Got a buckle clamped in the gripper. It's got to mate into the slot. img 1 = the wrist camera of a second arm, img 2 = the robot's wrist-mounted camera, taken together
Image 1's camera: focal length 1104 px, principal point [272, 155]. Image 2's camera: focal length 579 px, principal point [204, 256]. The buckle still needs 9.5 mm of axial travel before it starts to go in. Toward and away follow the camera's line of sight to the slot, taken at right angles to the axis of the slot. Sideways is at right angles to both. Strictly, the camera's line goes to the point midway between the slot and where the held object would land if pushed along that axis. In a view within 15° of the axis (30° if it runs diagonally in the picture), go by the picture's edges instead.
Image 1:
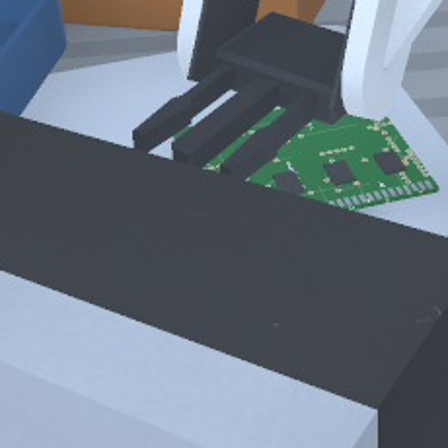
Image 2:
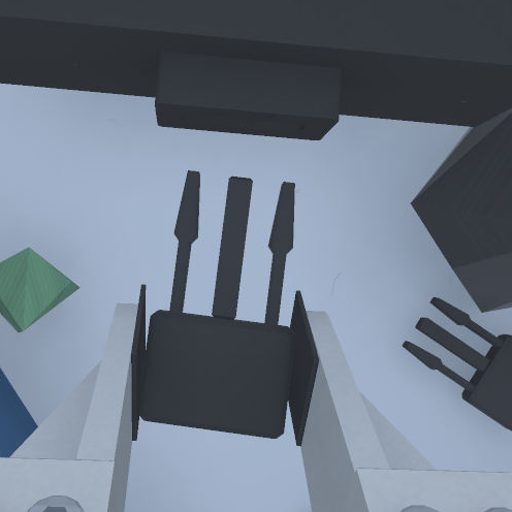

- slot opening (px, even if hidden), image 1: [143, 195]
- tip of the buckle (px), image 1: [180, 160]
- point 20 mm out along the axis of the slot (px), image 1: [222, 127]
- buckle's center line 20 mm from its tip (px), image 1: [258, 98]
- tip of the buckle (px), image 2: [240, 178]
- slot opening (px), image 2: [243, 123]
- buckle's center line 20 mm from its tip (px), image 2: [225, 298]
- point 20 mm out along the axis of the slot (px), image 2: [233, 241]
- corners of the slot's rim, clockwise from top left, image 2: [182, 113], [306, 124], [300, 132], [182, 121]
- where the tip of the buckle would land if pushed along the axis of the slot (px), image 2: [245, 123]
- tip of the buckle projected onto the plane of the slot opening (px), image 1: [141, 194]

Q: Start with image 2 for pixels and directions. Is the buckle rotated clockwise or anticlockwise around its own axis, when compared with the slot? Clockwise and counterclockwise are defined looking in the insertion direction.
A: anticlockwise

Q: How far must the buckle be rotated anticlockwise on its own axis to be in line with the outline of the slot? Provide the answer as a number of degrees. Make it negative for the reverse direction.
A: -5

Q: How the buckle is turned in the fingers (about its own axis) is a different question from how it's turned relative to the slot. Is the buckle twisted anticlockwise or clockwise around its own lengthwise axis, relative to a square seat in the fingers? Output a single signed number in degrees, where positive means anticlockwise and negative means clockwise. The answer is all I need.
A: 5

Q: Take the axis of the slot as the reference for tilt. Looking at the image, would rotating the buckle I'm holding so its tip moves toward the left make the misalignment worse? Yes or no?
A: No
